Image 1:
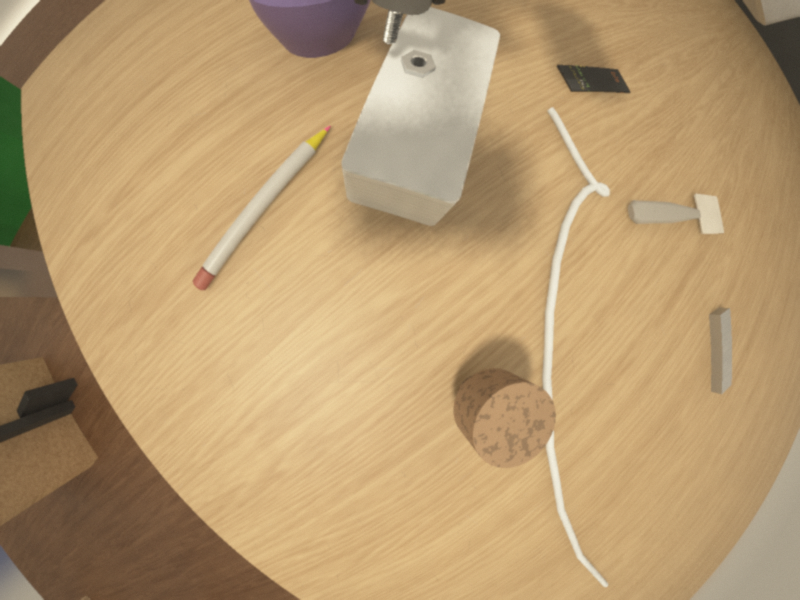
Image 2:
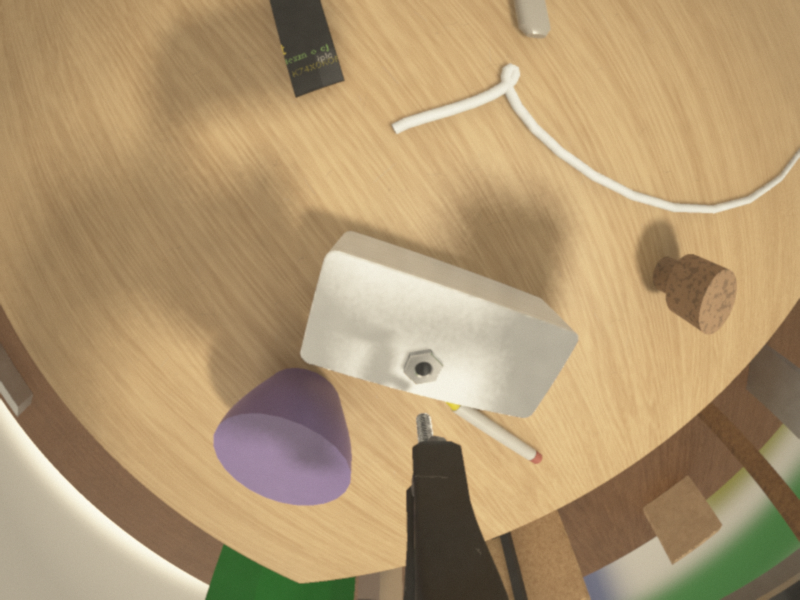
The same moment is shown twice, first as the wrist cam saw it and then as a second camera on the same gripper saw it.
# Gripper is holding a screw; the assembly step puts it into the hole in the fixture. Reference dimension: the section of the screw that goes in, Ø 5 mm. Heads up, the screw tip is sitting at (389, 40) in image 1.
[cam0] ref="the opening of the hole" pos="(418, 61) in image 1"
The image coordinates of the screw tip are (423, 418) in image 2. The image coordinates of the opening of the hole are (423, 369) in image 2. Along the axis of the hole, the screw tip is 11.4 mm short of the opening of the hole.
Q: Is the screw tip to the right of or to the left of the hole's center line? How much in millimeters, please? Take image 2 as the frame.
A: left, 2 mm
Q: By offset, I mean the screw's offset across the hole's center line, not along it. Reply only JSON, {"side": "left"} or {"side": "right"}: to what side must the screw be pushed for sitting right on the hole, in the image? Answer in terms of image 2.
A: {"side": "right"}
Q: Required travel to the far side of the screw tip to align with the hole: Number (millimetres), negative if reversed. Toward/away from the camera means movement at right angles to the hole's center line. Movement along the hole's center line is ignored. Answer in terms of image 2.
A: -12
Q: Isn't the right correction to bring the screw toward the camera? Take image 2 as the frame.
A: Yes
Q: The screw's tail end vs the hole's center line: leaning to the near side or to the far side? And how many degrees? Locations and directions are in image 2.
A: near side, 3 degrees
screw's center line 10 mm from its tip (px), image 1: (393, 21)
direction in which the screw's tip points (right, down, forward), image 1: [-0.16, 0.00, 0.99]
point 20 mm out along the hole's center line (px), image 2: (428, 407)
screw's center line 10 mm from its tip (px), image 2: (425, 437)
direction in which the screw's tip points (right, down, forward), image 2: [-0.02, -0.32, 0.95]
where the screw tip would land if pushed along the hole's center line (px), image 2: (420, 397)
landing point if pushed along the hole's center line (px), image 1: (387, 59)
